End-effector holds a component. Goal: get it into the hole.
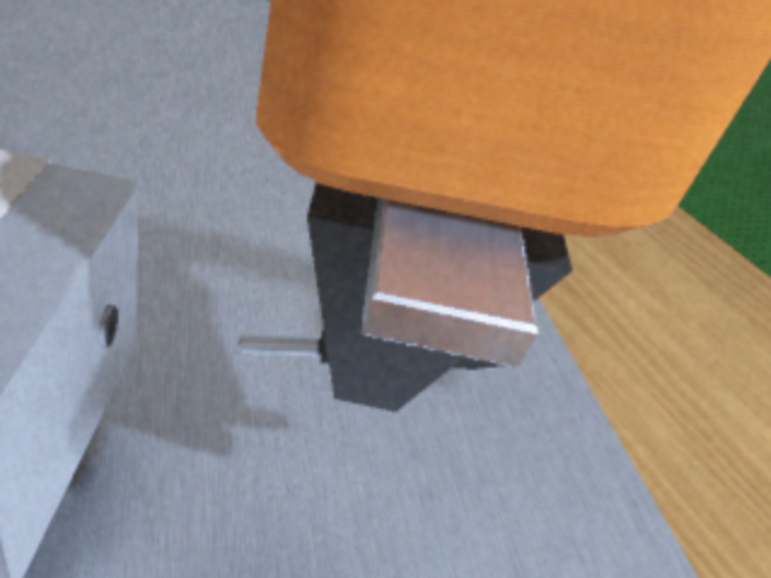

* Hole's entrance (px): (111, 326)
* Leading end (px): (239, 344)
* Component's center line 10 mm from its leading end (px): (284, 345)
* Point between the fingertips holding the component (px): (367, 373)
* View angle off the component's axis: 78°
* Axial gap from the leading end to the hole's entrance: 30 mm
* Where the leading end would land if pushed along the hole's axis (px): (111, 316)
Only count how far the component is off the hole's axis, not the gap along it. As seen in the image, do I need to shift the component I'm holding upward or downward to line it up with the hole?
downward
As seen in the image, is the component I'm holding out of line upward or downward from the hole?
upward
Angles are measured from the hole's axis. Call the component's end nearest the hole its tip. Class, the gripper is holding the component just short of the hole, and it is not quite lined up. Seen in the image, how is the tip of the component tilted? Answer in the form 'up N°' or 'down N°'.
down 10°
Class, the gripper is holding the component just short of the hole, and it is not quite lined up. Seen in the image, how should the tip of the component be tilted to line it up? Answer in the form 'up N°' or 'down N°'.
up 10°
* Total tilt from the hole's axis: 12°
